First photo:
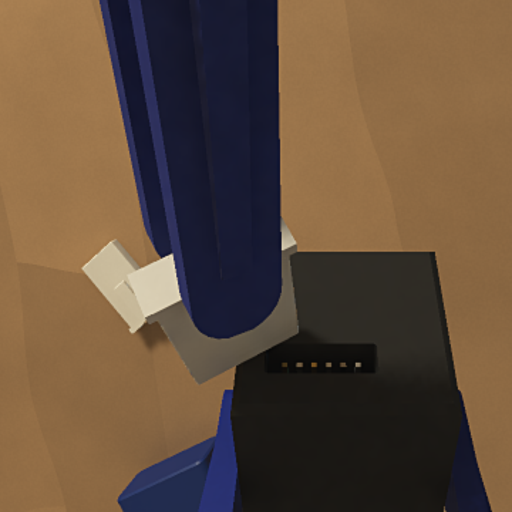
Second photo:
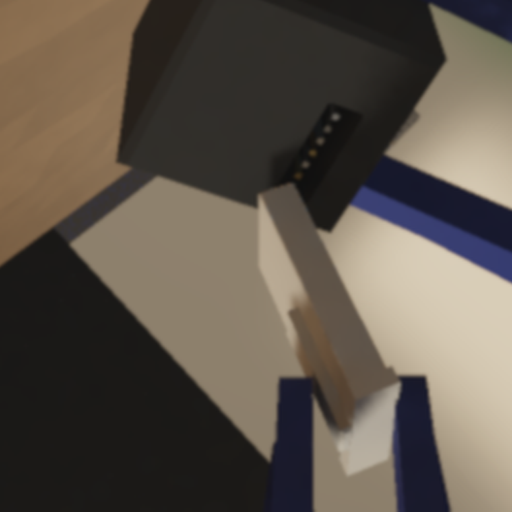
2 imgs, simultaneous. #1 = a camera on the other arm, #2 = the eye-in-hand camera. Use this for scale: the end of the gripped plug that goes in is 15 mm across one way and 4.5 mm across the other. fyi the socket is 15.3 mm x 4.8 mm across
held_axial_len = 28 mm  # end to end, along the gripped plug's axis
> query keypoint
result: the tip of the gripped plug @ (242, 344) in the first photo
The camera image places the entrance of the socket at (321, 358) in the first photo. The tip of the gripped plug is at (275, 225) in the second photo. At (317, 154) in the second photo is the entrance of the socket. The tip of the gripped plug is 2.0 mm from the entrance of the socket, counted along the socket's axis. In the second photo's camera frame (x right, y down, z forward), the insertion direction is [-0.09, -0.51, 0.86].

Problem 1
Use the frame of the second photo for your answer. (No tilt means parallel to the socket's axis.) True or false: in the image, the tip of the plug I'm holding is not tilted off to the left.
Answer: False
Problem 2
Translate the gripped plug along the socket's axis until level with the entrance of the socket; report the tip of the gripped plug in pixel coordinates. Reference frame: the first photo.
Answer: (243, 354)
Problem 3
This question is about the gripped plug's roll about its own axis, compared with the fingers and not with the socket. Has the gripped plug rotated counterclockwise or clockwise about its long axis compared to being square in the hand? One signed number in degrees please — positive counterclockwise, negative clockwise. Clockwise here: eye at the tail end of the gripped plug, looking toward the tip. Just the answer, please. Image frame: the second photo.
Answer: -3
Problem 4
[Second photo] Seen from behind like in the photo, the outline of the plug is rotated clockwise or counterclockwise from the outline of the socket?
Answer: counterclockwise
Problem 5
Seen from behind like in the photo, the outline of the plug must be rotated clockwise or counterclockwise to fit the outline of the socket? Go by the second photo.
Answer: clockwise
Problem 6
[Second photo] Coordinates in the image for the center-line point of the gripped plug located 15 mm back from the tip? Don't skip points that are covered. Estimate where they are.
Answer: (322, 325)
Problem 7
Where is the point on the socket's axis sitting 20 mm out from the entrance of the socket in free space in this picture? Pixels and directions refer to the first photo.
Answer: (320, 252)
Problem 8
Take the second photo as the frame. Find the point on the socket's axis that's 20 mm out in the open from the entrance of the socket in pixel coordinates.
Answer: (332, 276)
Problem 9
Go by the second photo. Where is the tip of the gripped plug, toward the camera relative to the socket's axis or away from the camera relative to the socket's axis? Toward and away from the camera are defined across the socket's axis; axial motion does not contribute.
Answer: away
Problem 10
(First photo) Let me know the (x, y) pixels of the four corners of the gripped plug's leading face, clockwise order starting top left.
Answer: (184, 356), (285, 304), (300, 333), (197, 386)
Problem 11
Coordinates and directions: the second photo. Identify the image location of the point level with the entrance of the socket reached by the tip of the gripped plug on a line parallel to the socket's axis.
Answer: (274, 213)
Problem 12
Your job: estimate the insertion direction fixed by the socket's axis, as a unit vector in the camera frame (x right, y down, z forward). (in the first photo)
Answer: [0.00, 0.80, 0.60]
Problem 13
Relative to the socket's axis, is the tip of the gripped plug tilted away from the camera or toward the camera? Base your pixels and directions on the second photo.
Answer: toward
